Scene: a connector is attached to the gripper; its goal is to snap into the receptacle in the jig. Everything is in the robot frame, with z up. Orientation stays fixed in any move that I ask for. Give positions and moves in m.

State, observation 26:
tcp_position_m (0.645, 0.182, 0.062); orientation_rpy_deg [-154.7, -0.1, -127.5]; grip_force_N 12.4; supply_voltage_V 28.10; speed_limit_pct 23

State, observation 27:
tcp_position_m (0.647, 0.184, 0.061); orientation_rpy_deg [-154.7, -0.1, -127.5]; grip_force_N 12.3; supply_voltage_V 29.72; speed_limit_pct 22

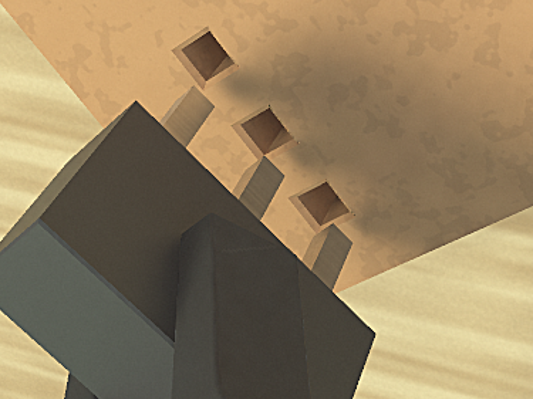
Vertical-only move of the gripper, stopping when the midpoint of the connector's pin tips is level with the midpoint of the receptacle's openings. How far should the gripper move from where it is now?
(0.000, 0.000, -0.005)
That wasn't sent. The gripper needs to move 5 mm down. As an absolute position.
(0.647, 0.184, 0.056)
